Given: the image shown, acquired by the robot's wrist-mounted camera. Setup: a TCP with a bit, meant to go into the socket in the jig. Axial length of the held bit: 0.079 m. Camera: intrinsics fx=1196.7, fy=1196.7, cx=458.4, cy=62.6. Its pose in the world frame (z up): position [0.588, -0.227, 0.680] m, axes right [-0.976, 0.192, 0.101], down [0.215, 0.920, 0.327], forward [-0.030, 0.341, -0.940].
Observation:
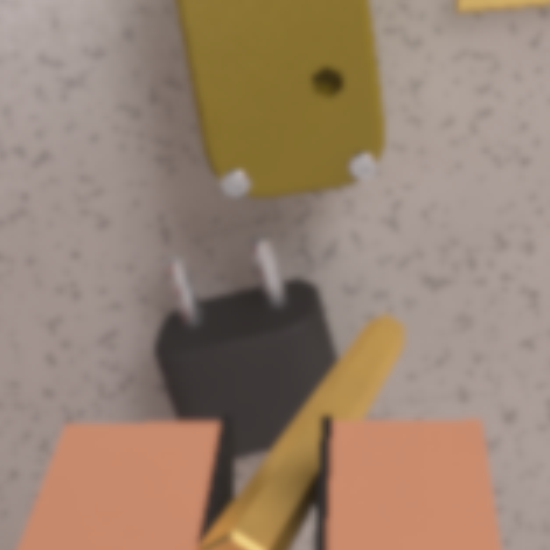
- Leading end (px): (385, 334)
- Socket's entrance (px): (327, 82)
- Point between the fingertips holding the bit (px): (278, 485)
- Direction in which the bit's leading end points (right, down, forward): [0.09, 0.00, 1.00]
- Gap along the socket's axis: 75 mm
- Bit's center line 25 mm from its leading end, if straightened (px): (394, 445)
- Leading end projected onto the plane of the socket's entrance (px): (369, 131)
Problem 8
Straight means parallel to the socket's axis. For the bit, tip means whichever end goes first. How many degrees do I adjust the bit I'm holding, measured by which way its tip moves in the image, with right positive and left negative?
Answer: -10°
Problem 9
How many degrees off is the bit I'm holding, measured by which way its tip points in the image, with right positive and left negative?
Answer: 10°
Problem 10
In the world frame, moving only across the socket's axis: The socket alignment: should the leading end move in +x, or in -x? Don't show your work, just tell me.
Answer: +x
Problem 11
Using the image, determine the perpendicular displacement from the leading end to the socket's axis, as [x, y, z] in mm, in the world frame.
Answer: [5.7, -12.1, 0.0]
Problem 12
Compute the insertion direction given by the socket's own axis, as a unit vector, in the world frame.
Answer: [0.00, 0.00, -1.00]
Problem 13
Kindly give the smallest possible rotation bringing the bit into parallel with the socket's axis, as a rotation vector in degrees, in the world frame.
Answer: [-21, -7, 0]
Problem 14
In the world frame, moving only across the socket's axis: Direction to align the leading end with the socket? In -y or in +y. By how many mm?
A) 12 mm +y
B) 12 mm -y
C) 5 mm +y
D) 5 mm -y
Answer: B
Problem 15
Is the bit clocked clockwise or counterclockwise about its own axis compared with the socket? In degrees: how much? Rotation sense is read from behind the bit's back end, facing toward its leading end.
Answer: Hard to tell from this view: somewhere between 15° clockwise and 14° counterclockwise. I'd look again from closer, or from another side.
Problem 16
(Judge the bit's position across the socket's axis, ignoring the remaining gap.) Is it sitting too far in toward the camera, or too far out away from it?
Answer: Too far out away from it
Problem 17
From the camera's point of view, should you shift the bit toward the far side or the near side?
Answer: The near side
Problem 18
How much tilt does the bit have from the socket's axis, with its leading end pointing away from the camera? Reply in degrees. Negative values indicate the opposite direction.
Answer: 19
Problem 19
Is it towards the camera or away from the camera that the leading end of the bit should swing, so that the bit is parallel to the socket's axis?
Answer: Towards
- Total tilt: 22°
